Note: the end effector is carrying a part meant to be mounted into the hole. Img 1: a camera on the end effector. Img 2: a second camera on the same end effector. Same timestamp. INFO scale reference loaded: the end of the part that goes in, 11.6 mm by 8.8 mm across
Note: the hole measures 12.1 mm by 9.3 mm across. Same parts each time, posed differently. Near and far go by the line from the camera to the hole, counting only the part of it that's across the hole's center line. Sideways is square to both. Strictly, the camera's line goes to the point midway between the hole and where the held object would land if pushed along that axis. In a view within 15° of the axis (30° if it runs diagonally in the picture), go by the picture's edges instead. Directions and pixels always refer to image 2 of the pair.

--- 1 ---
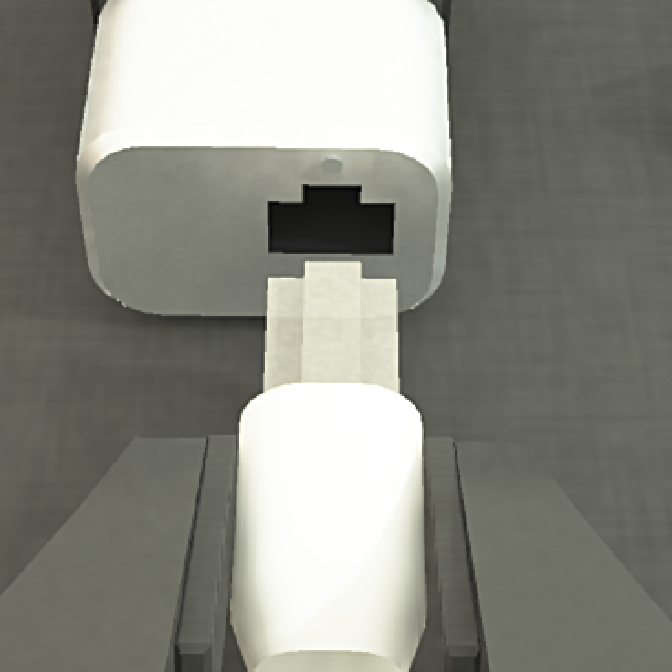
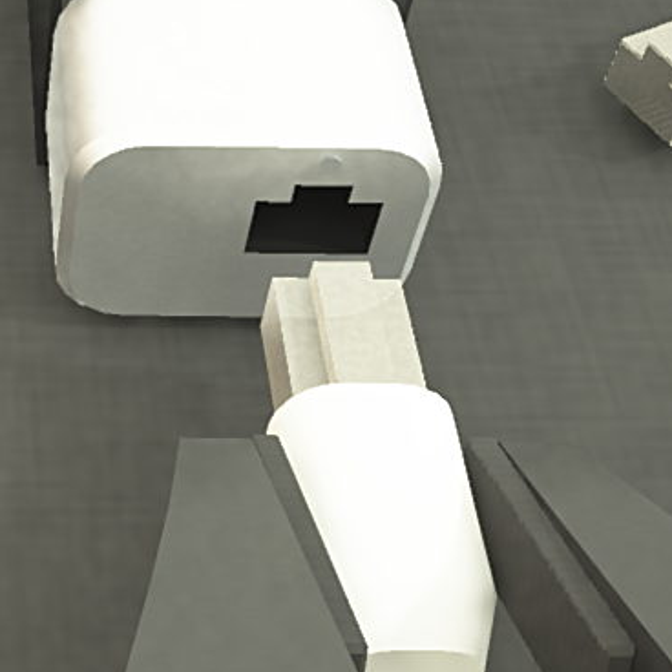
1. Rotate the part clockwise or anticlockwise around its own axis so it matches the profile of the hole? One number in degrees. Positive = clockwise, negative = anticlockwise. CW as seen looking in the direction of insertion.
0
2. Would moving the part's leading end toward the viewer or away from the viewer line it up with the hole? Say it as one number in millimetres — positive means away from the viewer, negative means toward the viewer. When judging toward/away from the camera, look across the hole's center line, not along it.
-0.1
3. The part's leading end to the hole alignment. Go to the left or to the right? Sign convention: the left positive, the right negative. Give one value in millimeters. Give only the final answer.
0.2
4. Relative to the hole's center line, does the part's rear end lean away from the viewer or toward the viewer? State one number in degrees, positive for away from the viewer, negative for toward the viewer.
0
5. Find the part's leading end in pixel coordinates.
[328, 300]
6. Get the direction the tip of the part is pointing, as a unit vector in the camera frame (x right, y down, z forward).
[0.00, -0.77, 0.64]

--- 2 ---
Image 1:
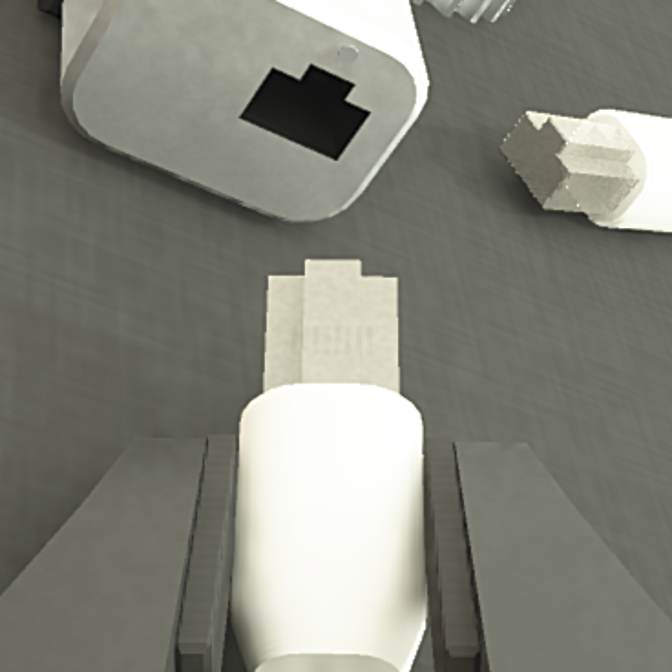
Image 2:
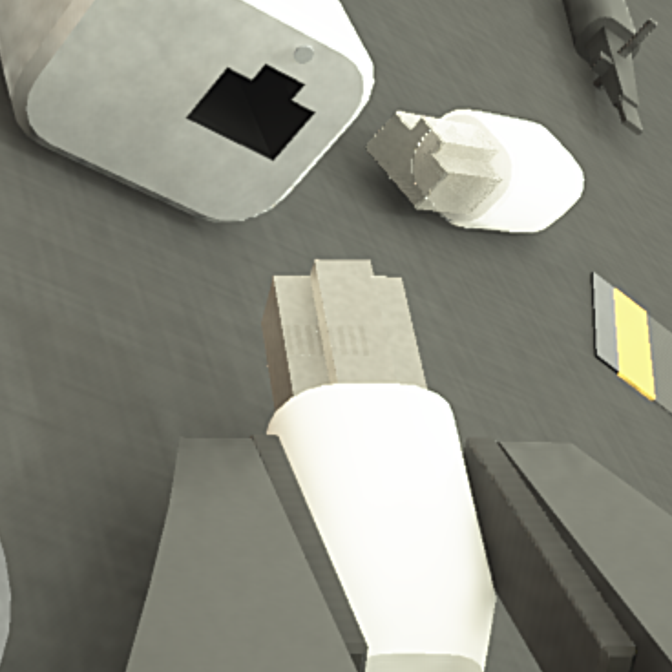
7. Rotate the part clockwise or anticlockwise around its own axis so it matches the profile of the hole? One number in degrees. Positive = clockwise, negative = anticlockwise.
31
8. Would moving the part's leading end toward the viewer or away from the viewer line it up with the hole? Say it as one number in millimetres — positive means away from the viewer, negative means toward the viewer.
0.1
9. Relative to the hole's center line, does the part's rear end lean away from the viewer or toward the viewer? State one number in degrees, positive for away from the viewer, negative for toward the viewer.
5
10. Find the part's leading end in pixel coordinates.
[329, 298]
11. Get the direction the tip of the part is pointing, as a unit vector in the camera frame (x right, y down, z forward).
[0.00, -0.78, 0.63]

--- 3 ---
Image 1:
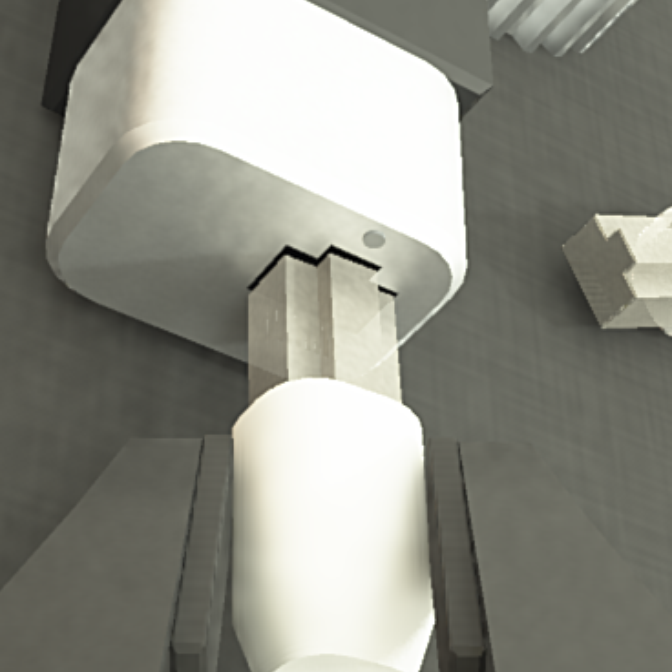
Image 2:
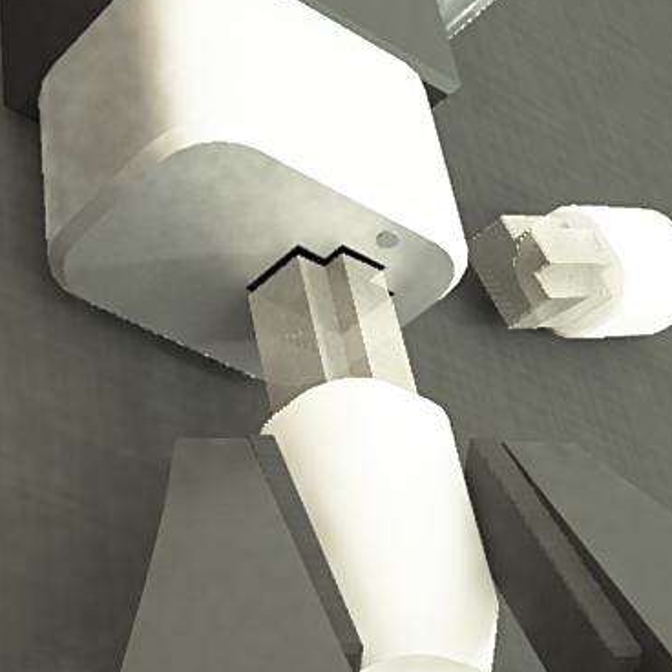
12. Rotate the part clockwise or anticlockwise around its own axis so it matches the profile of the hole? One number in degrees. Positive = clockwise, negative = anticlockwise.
0
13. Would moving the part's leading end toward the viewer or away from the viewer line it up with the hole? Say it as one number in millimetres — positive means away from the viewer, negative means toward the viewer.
0.1
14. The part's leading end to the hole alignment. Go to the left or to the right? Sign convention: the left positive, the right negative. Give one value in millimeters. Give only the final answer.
-0.1
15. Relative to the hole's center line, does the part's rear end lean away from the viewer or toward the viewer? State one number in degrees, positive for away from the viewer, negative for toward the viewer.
2
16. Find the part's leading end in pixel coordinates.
[319, 294]
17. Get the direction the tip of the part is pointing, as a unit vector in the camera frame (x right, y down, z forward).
[-0.04, -0.80, 0.60]

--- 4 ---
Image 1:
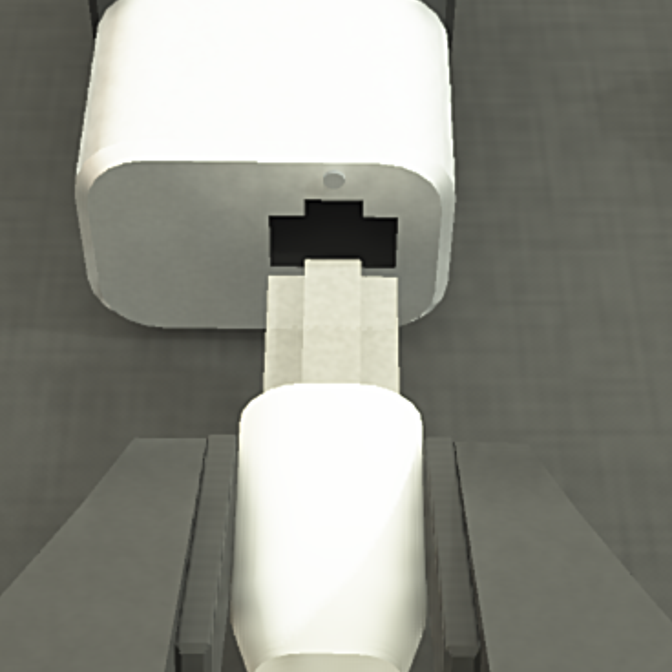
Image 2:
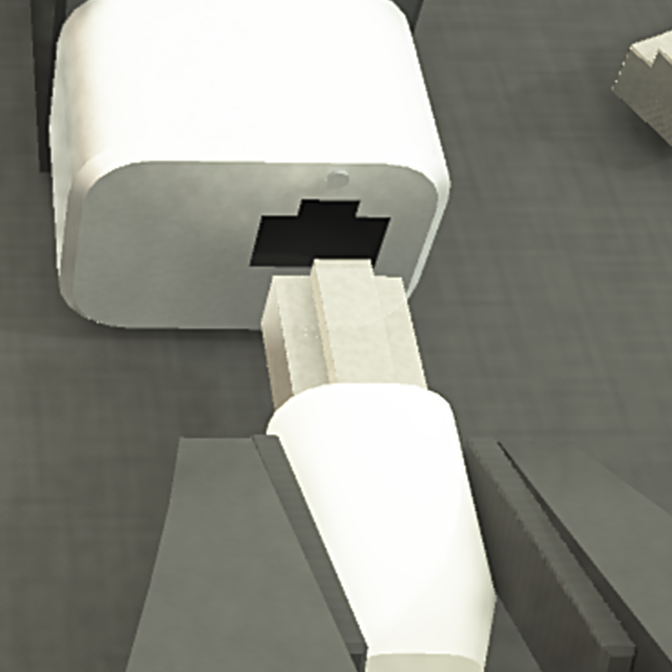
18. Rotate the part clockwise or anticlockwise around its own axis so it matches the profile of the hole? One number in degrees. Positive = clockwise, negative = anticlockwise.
0
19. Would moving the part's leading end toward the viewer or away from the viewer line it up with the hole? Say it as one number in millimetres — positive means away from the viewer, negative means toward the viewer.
0.0
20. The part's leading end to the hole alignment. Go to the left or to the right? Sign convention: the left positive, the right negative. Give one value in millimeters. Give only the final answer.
0.0
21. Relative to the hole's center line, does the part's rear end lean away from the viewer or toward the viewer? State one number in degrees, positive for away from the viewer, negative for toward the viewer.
0
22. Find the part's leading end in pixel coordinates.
[329, 298]
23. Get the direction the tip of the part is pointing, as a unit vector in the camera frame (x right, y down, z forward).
[0.00, -0.78, 0.63]
